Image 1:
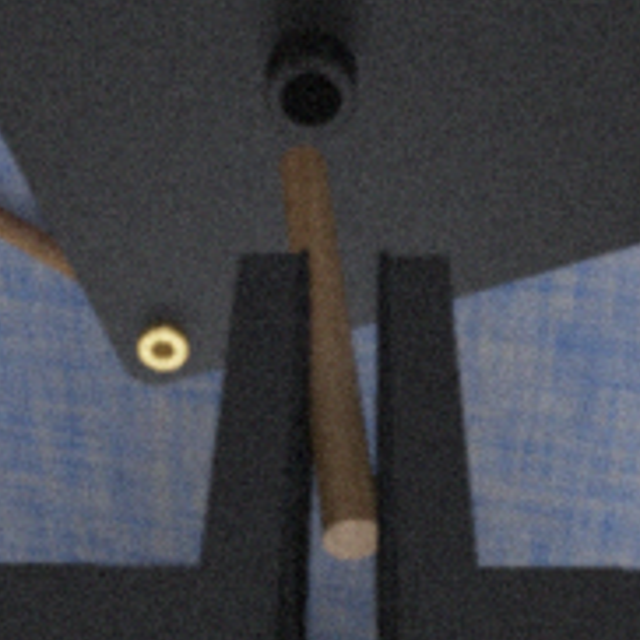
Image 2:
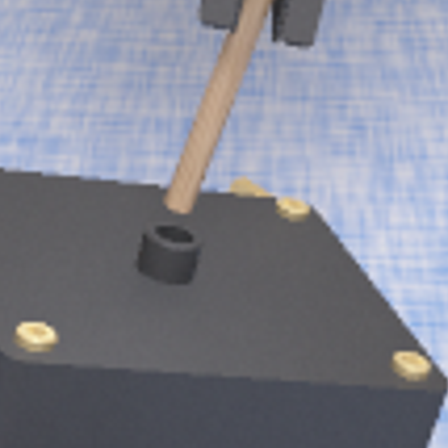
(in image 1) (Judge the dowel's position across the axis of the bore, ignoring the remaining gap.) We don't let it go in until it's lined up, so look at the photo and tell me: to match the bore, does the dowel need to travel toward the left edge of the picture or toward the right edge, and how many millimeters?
Toward the right edge, 0.7 mm
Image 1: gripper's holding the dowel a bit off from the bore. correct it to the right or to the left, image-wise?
to the right
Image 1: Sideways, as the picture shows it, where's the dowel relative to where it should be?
Too far left
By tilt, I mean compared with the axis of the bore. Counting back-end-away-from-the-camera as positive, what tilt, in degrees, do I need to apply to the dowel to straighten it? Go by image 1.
-7 degrees
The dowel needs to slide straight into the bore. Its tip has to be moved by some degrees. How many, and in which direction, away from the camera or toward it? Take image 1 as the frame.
7 degrees, away from the camera.
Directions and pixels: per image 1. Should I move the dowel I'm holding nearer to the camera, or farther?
I should move it nearer.
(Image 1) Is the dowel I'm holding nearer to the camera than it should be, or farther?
It's farther than it should be.
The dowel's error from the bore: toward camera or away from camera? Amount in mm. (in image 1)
Away from camera, 3.5 mm.
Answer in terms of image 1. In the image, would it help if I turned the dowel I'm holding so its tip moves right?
Yes
